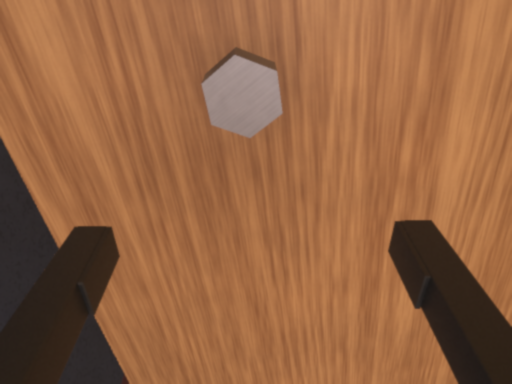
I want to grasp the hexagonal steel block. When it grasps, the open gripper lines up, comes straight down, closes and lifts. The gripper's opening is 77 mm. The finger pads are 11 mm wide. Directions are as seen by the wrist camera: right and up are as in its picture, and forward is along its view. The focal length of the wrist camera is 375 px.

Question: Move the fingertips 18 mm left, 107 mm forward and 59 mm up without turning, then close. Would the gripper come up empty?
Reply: No

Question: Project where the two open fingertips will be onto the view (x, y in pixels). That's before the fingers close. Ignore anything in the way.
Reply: (154, 110) and (290, 108)

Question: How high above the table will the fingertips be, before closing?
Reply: 12 mm
